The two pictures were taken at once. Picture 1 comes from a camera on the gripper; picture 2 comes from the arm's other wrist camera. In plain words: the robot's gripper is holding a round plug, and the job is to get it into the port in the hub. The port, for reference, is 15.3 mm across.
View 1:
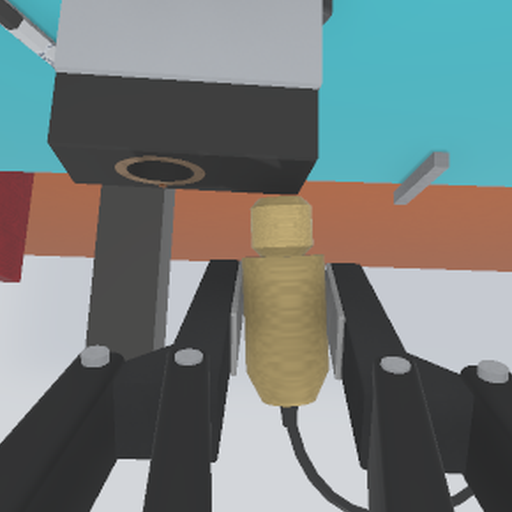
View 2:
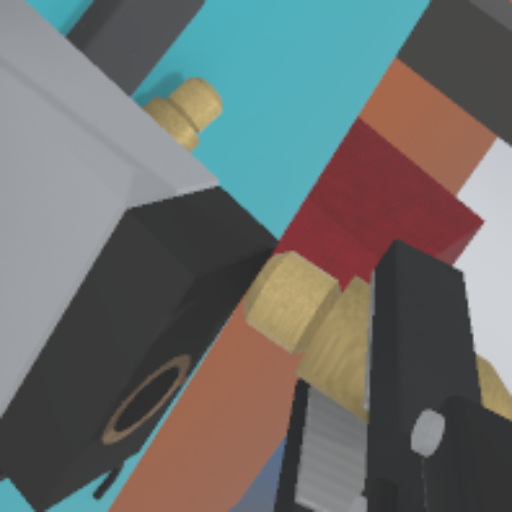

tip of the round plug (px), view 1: (280, 198)
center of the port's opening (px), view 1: (160, 171)
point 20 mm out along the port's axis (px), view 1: (154, 258)
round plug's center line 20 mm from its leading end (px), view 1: (283, 281)
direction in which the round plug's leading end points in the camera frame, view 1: [-0.04, -1.00, 0.07]
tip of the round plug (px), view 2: (259, 279)
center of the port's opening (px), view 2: (147, 398)
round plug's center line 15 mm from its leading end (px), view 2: (331, 327)
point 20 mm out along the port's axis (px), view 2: (224, 482)
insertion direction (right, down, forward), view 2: [-0.72, -0.59, 0.35]
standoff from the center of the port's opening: 0.0024 m
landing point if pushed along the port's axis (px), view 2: (250, 270)
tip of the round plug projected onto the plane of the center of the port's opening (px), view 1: (280, 188)
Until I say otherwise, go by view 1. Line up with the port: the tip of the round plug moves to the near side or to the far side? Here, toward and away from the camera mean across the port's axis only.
near side
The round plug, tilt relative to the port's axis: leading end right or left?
left
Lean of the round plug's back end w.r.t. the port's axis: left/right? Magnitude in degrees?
right, 5°
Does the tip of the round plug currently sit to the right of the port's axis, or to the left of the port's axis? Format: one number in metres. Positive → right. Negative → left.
0.0283
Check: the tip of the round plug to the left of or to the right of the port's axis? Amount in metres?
right, 0.0283 m
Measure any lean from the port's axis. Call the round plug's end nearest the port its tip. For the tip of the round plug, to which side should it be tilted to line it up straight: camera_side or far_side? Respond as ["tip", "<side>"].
["tip", "far_side"]
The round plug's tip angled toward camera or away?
toward
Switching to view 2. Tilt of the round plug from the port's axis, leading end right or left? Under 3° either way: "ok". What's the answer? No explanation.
left
